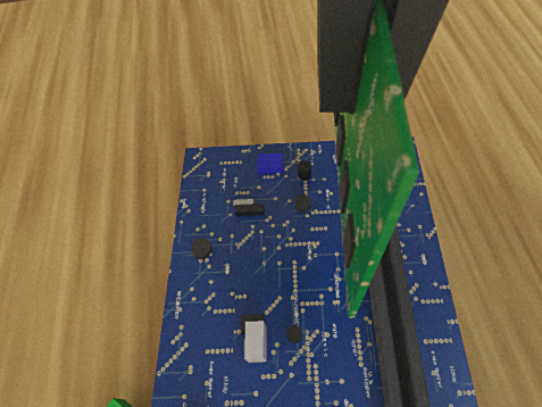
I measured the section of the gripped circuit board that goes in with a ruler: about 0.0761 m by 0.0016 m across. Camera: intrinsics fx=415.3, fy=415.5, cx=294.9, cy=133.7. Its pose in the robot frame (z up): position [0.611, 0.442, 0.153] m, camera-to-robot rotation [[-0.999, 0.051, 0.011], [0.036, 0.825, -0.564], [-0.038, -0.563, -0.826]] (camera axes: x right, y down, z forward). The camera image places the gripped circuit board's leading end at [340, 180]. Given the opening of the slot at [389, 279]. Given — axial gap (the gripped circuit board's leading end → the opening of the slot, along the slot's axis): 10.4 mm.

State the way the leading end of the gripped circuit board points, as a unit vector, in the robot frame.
[0.04, 0.05, -1.00]
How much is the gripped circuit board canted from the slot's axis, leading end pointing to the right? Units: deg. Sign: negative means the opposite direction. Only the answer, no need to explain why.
-1
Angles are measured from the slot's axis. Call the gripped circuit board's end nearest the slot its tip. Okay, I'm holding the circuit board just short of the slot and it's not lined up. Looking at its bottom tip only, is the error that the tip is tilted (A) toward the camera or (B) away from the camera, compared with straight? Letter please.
A
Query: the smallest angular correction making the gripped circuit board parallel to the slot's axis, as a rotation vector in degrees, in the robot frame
[-3, 2, 0]
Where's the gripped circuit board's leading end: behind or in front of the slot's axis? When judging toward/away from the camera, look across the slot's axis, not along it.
behind
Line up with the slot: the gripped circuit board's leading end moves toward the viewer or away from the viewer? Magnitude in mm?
toward, 20.3 mm
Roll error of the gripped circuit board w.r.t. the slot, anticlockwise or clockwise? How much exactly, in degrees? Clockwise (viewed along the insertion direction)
clockwise, 2 degrees
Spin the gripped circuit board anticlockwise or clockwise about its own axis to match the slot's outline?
anticlockwise
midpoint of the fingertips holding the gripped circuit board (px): [355, 90]
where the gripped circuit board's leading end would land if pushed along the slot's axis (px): [338, 195]
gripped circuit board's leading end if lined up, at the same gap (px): [395, 268]
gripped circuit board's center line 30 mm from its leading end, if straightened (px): [347, 120]
